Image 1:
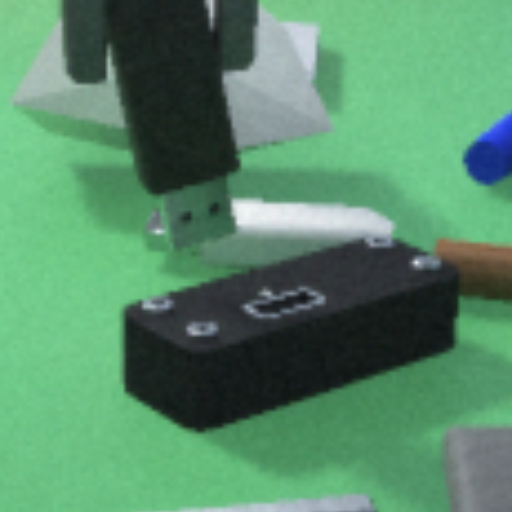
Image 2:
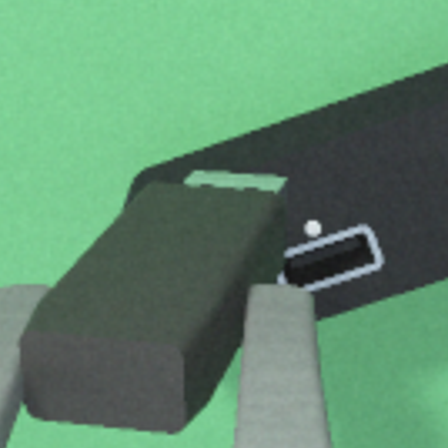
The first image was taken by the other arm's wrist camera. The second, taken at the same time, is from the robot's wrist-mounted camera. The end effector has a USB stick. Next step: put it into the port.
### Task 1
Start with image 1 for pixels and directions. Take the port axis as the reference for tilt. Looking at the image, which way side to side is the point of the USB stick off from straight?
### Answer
Right
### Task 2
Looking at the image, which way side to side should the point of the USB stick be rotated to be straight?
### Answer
Left
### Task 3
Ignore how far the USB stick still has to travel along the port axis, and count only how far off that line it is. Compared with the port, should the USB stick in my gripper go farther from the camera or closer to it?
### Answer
It should go closer to the camera.
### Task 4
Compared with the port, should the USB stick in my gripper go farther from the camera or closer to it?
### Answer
It should go closer to the camera.
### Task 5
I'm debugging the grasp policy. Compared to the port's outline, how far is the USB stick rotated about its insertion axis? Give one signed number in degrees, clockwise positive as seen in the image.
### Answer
20°
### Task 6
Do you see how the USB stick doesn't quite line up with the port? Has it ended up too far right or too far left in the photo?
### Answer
It's ended up too far left.
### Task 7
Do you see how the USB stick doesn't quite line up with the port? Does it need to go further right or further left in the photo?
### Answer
It needs to go further right.
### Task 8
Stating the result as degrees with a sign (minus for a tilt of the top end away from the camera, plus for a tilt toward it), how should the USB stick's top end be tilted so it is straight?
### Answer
-2°
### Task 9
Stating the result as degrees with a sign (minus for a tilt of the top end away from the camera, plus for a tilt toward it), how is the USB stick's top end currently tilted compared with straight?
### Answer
+2°
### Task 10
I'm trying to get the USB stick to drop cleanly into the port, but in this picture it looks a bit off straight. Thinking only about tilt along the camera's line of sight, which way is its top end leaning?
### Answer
Toward the camera
